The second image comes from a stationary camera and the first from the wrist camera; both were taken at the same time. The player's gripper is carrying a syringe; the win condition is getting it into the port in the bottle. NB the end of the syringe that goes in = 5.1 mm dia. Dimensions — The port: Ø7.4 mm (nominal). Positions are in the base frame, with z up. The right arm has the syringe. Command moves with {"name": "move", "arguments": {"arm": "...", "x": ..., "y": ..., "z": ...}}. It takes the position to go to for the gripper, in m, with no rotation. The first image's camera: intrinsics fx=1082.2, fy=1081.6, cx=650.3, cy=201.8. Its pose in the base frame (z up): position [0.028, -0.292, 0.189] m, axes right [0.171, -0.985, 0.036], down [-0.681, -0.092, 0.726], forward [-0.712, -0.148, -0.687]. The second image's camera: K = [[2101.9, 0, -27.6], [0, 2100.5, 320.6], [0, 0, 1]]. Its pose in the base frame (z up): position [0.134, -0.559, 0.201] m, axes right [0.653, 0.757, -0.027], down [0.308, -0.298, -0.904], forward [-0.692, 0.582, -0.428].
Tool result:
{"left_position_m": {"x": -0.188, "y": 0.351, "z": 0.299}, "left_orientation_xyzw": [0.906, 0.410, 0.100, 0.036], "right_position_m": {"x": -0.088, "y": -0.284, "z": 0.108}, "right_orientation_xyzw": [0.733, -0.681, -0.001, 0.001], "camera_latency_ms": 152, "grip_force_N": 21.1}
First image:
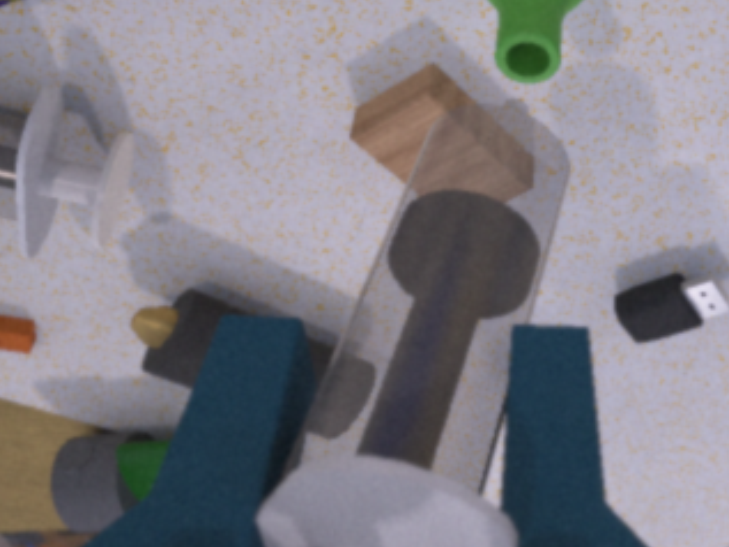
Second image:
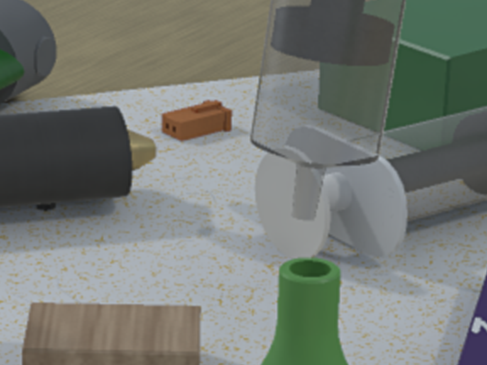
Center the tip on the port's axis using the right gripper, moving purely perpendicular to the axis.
{"name": "move", "arguments": {"arm": "right", "x": -0.085, "y": -0.285, "z": 0.108}}
